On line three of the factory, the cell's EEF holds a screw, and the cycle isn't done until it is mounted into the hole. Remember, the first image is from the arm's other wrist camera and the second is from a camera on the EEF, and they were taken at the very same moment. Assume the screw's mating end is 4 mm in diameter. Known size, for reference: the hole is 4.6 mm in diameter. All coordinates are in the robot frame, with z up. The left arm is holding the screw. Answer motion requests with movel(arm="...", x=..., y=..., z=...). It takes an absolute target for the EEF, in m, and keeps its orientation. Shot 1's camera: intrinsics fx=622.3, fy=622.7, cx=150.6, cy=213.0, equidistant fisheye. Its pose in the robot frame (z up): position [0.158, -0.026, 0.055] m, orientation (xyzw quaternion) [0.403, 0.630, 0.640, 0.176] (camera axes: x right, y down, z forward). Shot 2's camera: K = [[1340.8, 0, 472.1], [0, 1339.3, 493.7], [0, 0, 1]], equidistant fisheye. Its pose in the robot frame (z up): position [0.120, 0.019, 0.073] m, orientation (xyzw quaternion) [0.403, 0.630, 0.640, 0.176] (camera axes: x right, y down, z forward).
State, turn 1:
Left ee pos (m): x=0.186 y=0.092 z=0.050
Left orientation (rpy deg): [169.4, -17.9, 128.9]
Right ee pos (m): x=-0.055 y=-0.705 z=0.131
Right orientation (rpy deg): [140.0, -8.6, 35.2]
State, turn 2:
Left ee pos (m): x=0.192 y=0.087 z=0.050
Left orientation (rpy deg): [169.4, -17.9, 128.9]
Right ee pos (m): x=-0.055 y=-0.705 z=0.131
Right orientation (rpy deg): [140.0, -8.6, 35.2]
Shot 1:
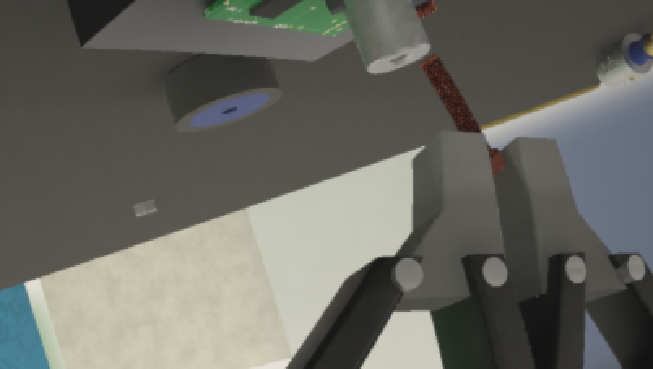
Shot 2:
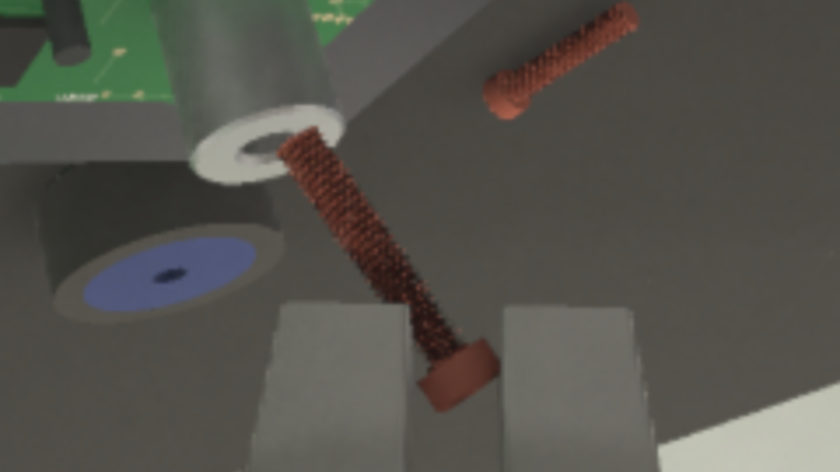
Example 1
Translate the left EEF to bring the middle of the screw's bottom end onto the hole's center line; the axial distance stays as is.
movel(arm="left", x=0.198, y=0.089, z=0.050)
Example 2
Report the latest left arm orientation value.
[169.4, -17.9, 128.9]
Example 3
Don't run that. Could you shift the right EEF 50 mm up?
movel(arm="right", x=-0.055, y=-0.705, z=0.181)
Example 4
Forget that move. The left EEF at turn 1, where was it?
x=0.186 y=0.092 z=0.050
